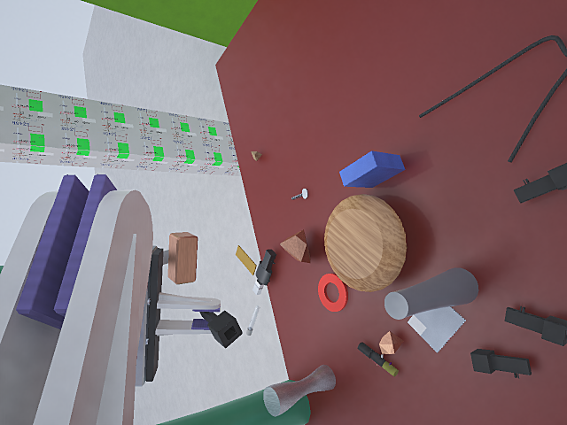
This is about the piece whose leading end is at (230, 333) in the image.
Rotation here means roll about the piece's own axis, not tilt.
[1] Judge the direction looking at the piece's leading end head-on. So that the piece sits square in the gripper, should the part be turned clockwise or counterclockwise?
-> Clockwise
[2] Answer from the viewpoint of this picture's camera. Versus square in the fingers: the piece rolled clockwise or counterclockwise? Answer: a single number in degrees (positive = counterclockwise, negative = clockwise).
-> 29.6
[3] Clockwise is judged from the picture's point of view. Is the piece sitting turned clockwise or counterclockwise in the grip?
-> Counterclockwise
